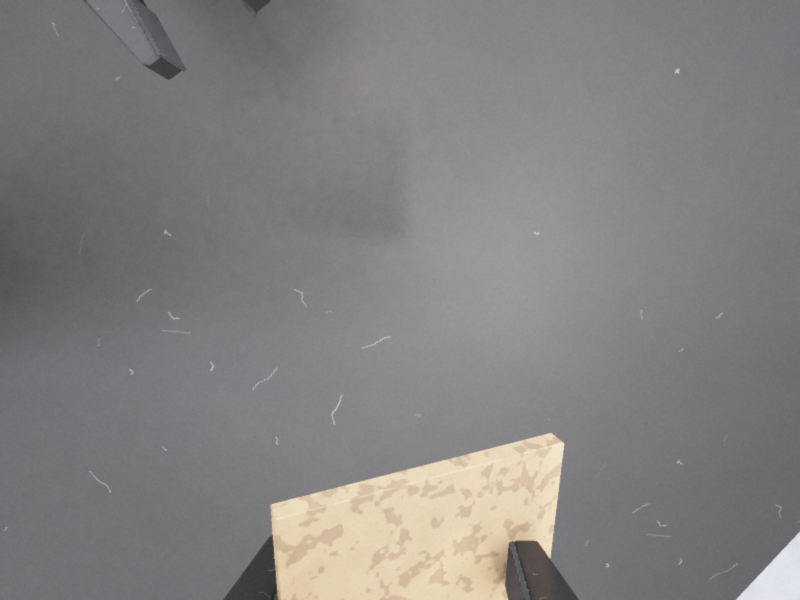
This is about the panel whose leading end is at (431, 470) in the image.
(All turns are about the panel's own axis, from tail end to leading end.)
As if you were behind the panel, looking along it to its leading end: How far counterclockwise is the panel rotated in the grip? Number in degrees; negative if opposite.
-23.8

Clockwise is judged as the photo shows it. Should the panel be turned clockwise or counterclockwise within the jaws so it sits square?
Clockwise

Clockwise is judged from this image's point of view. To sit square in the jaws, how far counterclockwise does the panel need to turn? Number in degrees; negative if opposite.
-23.8

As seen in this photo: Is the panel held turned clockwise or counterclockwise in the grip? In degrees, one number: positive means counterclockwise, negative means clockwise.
23.8
